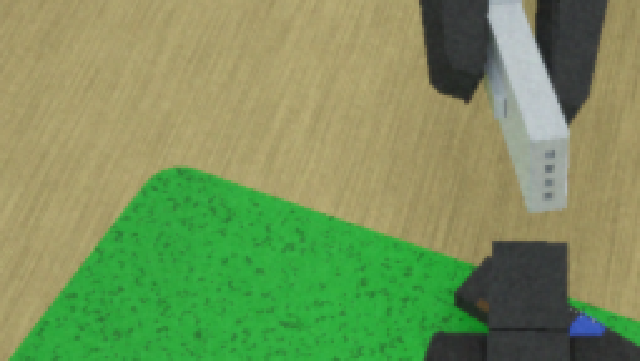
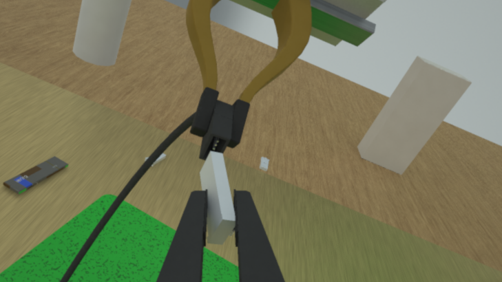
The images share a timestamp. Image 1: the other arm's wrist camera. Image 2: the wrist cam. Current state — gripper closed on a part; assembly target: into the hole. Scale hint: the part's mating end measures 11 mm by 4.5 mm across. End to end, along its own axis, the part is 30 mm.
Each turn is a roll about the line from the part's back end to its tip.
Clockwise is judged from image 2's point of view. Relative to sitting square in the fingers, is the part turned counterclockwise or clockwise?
clockwise
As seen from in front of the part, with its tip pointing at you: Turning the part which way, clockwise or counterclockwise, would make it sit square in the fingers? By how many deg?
clockwise, 22 degrees
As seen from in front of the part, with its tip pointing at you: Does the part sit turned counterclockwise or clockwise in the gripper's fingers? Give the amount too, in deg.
counterclockwise, 22 degrees
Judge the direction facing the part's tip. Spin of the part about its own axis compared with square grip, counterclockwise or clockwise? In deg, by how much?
counterclockwise, 22 degrees
